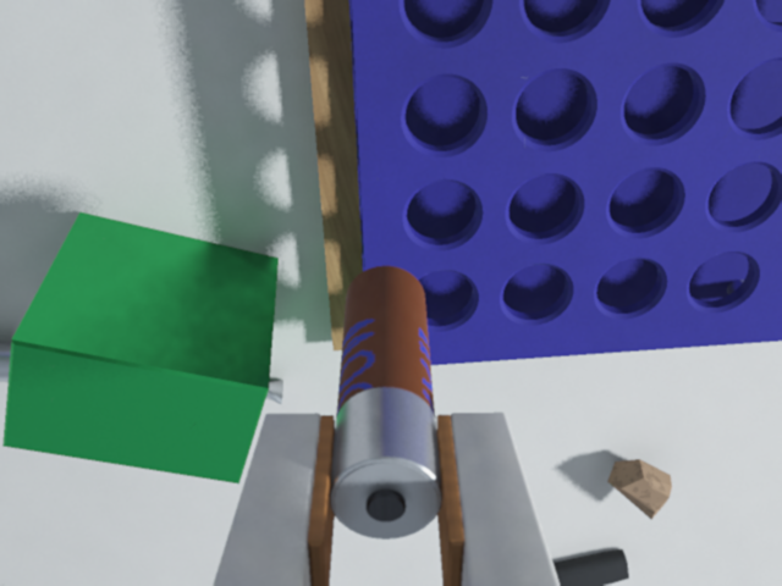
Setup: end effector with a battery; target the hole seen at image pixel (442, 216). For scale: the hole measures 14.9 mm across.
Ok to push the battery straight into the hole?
Not yet. Swing the battery's tail end 3.5 degrees right and 4.2 degrees away from the camera, pivoting on its tip. Shift the battery 14 mm right and 1 mm towards the camera. Then push it straight in.
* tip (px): [385, 299]
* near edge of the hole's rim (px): [437, 184]
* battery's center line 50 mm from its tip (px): [385, 501]
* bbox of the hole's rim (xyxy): [407, 183, 478, 247]
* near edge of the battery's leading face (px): [377, 265]
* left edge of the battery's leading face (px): [347, 306]
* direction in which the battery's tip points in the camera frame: [-0.01, -0.50, 0.86]
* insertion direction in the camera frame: [-0.08, -0.55, 0.83]
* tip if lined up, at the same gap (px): [461, 278]
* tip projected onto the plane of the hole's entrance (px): [376, 234]
